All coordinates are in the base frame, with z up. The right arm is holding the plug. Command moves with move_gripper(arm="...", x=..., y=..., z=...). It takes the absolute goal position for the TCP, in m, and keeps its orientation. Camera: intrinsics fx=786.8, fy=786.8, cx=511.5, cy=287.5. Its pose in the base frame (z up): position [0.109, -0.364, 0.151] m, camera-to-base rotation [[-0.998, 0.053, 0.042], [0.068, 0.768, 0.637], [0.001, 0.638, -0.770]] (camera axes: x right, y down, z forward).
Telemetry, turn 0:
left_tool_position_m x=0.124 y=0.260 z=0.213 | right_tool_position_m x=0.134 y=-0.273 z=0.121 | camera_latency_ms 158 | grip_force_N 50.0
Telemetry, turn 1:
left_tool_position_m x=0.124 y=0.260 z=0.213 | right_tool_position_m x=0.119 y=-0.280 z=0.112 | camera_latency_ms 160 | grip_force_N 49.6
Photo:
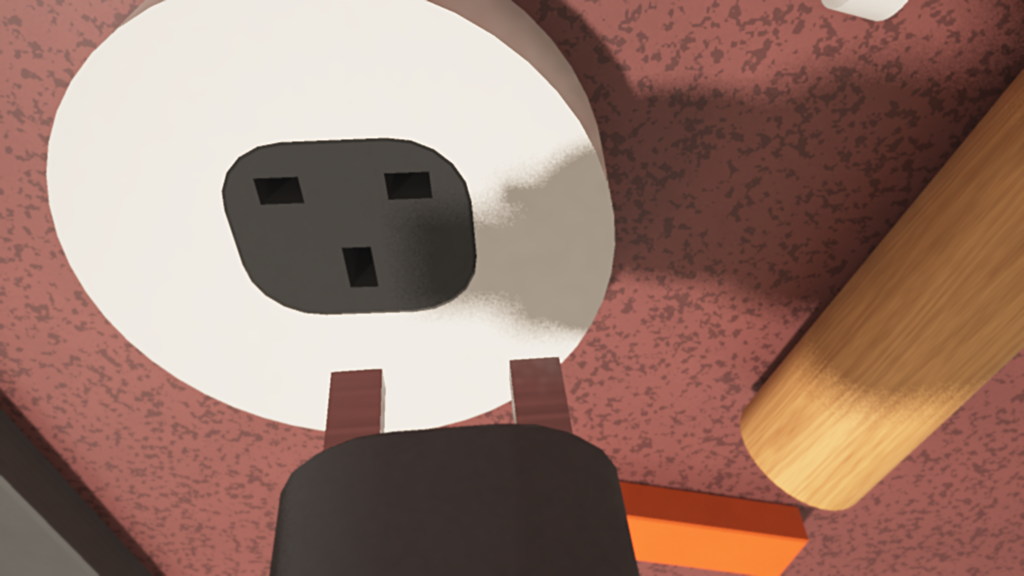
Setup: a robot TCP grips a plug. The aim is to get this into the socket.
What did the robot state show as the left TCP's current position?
x=0.124 y=0.260 z=0.213
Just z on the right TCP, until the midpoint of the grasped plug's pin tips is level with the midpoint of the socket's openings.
move_gripper(arm="right", x=0.119, y=-0.280, z=0.069)
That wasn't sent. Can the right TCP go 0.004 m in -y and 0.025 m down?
move_gripper(arm="right", x=0.119, y=-0.284, z=0.087)
